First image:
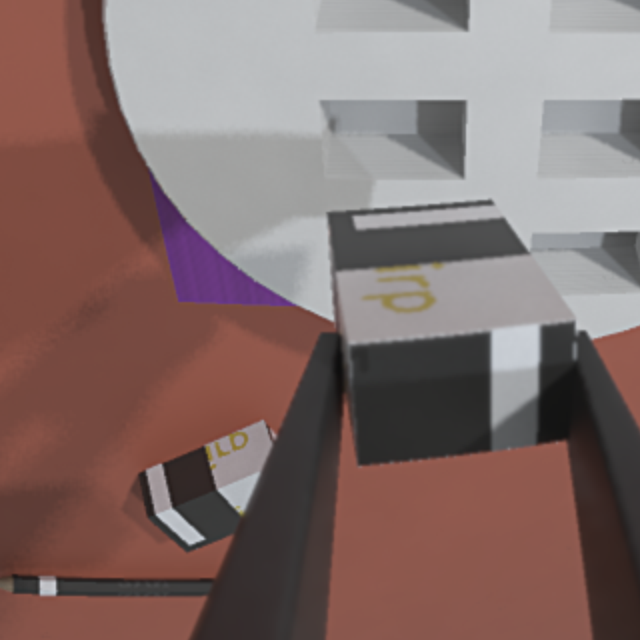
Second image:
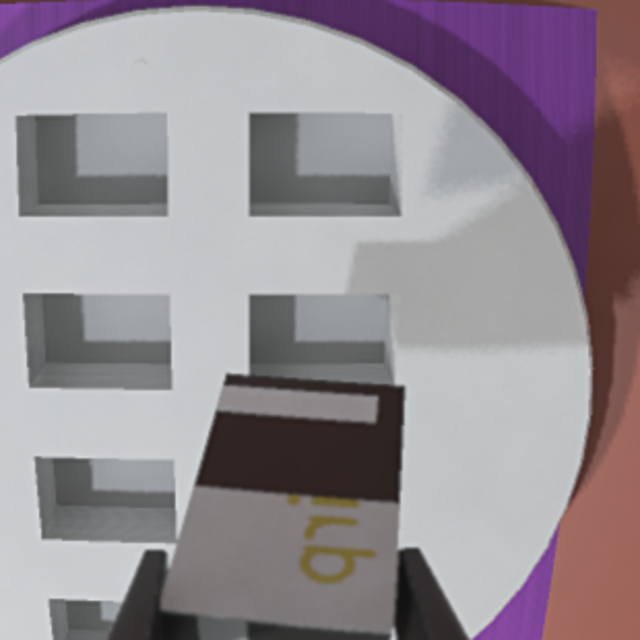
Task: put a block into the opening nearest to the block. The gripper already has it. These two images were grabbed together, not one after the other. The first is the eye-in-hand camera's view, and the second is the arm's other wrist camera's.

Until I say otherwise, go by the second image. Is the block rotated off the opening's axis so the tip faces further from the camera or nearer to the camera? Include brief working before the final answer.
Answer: Tip at [314, 423]
30 mm back along its center line: [292, 558]
If it were straight, that would be at [328, 502]
The difference has a component of 54.2 px further from the camera
At about 6.13 px/mm, that's 54.2 / 6.13 = 8.8 mm
Its back end leans asin(8.8 / 30) = 17° that way, so its tip points nearer to the camera
=> Nearer

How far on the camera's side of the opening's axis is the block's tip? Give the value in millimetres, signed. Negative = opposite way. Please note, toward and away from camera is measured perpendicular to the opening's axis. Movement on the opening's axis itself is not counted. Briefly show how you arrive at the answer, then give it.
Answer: The second image: tip at [314, 423], opening at [323, 342]
The first image: tip at [411, 255], opening at [393, 141]
Let g be the gap along the axis, d the offset away from the second image's camera, and s the offset to the right in the second image
s ≈ -4.7 mm
In the second image it looks 12.8 mm out along the axis: 0.3 g + 0.95 d + 0.04 s = 12.8
In the first image it looks 20.4 mm out along the axis: 0.58 g - 0.79 d + 0.22 s = 20.4
Solving: g = 38.9 mm, d = 1.4 mm
=> -1.4

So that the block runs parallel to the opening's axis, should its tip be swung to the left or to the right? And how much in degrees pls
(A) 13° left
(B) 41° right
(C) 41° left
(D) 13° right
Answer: A

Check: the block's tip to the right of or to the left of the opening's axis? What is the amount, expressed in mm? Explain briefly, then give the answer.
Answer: Tip at [314, 423], opening at [323, 342]
Gap along the axis ≈ 39.1 mm
Pushed straight in, it lands at [302, 353]
Its miss has a component of 22.7 px to the left
Scale that way ≈ 4.81 px/mm
Offset = 22.7 / 4.81 = 4.7 mm
=> 4.7 mm left
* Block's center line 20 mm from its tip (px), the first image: [429, 303]
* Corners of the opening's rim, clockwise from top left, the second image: [248, 294], [399, 293], [395, 389], [248, 390]
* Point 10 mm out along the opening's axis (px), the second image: [327, 357]
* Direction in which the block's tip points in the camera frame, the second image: [0.16, -0.51, 0.84]
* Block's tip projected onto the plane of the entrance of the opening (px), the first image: [413, 132]

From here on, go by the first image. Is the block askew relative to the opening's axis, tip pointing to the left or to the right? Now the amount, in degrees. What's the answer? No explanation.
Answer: 8° left

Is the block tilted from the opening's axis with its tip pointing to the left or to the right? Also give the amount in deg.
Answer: 8° left

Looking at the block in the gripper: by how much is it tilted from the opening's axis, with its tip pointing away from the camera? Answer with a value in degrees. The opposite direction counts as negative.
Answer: +20

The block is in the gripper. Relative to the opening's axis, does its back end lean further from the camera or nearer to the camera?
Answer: Nearer
